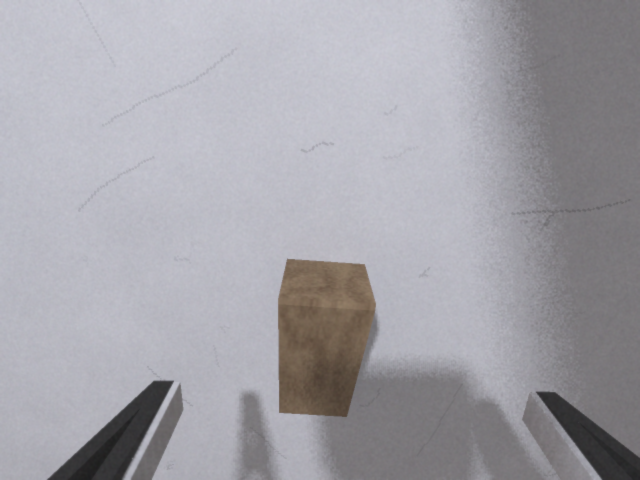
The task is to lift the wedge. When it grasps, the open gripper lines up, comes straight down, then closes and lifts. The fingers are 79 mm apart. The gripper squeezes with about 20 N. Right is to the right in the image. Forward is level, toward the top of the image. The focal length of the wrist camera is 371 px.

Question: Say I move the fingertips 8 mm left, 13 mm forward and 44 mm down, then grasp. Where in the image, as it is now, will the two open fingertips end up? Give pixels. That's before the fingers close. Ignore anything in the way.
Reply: [200, 265] and [438, 273]

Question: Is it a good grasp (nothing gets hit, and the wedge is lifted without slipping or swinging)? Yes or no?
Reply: Yes
